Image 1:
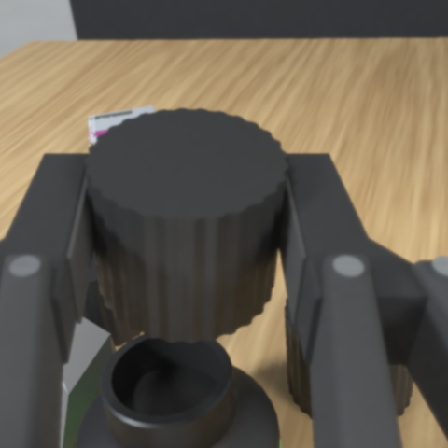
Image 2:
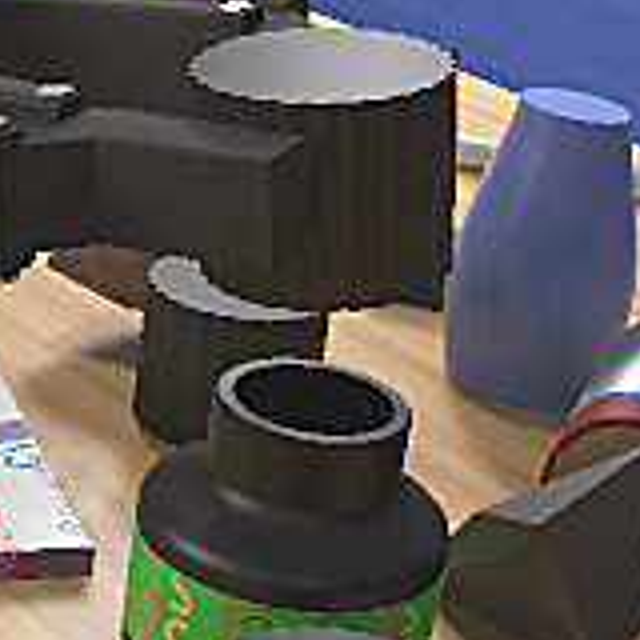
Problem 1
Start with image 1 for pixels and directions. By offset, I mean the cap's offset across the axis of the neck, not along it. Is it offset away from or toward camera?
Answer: Away
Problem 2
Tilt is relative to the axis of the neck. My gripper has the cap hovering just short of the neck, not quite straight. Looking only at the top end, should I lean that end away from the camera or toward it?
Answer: Away from the camera.
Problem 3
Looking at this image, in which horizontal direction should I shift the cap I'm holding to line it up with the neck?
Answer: To the left.
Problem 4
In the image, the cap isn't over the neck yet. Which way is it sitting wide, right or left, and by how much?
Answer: Right, 8.2 mm
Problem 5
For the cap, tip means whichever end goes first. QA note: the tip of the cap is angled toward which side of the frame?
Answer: Left
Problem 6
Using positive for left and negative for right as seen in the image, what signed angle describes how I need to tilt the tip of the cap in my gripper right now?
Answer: -6°
